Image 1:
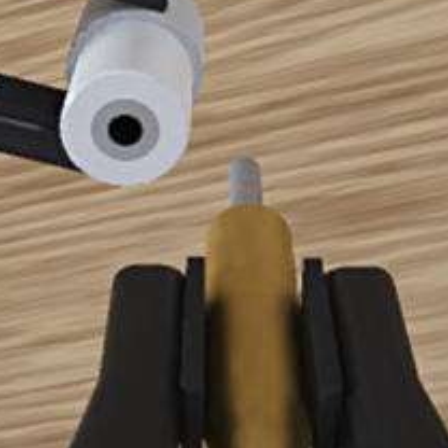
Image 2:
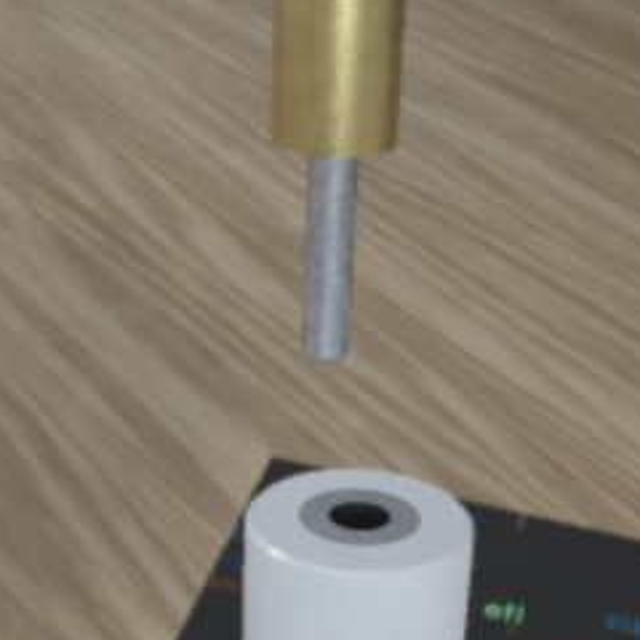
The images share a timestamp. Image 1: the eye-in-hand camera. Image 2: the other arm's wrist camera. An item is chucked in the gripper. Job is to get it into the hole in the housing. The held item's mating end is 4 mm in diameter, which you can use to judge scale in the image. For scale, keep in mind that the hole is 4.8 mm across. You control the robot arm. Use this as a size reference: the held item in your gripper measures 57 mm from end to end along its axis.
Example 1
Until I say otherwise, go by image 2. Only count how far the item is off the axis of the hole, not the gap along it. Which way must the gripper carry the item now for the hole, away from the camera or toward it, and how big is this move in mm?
Toward the camera, 15.6 mm.
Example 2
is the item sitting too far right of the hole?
no
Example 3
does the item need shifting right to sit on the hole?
yes
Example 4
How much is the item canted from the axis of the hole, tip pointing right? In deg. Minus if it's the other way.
0
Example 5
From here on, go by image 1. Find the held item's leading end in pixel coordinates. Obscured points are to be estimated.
(244, 168)
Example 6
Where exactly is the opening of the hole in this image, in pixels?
(125, 130)
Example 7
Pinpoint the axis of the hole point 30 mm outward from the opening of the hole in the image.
(105, 249)
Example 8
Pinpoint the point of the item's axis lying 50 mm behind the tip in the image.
(258, 430)
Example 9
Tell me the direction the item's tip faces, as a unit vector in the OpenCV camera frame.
[-0.04, -0.36, 0.93]
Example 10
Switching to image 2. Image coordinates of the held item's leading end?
(324, 356)
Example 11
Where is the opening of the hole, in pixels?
(359, 516)
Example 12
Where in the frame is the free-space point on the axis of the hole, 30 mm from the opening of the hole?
(381, 117)
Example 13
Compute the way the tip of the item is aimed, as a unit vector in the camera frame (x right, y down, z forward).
[-0.03, 0.90, 0.43]
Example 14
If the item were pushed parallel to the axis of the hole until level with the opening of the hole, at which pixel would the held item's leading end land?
(321, 429)
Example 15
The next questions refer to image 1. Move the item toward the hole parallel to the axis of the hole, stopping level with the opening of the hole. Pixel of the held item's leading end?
(243, 145)
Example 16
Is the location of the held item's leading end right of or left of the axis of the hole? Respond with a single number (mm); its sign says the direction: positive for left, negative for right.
-15.9
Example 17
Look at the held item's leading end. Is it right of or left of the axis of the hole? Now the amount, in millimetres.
Right, 15.9 mm
